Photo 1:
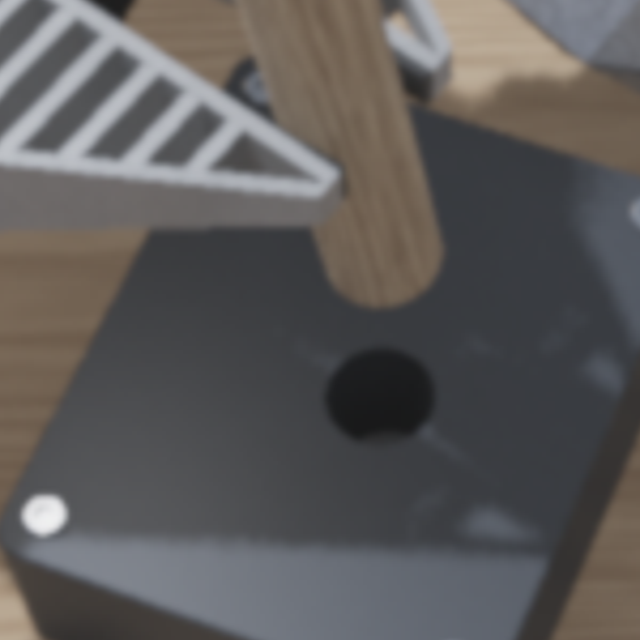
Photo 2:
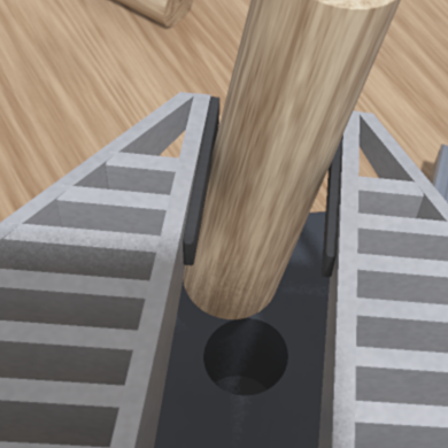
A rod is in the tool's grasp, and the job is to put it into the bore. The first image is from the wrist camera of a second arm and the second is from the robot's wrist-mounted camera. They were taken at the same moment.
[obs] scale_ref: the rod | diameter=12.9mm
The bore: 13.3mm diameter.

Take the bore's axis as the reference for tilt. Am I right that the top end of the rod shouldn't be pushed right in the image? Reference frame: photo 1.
No

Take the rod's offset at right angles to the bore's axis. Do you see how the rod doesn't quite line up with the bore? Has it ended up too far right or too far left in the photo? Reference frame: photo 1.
It's ended up too far right.

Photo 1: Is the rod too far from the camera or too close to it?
Too far from the camera, by 3.7 mm.

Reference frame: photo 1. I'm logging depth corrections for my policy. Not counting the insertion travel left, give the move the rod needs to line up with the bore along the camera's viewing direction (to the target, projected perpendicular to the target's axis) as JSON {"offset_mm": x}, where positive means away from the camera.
{"offset_mm": -3.7}

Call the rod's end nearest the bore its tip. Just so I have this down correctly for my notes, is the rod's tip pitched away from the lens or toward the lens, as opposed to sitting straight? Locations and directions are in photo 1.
Away

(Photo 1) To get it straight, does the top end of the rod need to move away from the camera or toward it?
Away
